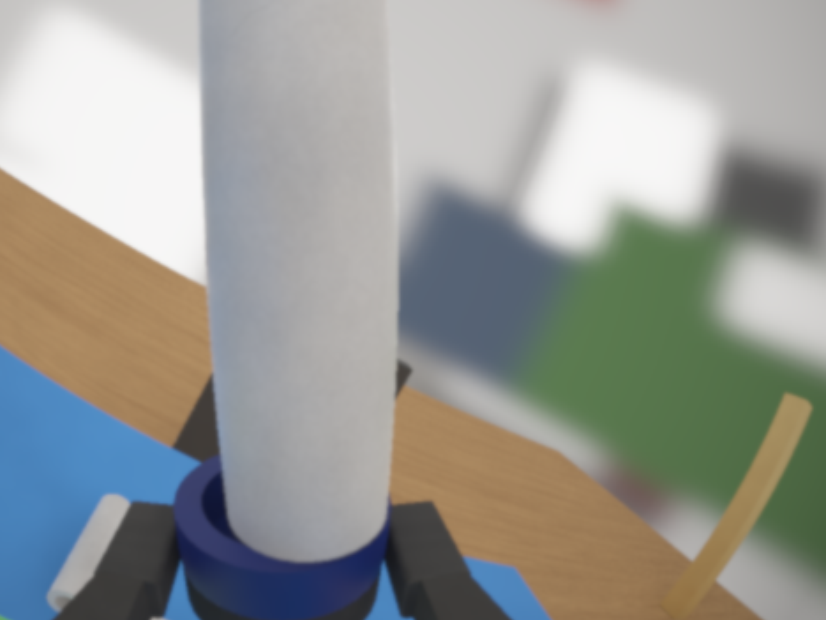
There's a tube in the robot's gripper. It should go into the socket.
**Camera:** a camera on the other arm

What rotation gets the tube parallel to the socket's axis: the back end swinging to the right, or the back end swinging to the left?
right
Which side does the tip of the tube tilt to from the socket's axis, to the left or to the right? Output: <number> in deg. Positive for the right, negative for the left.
2
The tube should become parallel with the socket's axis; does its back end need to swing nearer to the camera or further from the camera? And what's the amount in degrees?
further, 1°
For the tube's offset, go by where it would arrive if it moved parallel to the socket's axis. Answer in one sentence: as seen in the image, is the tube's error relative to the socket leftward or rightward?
Its error is rightward.
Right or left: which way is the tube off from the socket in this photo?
It's off to the right.
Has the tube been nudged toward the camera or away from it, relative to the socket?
Toward it
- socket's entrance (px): [282, 497]
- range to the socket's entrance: 8.9 cm
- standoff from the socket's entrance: 0.7 mm
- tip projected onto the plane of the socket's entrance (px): [307, 510]
